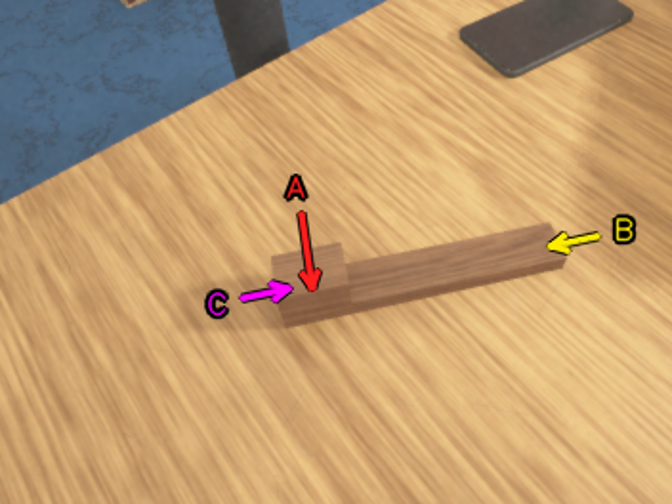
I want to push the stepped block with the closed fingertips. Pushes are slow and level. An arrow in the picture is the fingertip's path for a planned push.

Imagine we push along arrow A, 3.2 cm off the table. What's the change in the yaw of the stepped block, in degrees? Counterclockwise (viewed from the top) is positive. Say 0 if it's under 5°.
16
